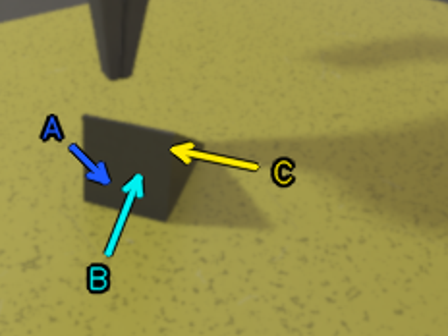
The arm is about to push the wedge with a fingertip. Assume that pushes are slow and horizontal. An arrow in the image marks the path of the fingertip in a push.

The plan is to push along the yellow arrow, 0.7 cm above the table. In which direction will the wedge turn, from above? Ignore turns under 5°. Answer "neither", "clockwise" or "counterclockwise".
counterclockwise
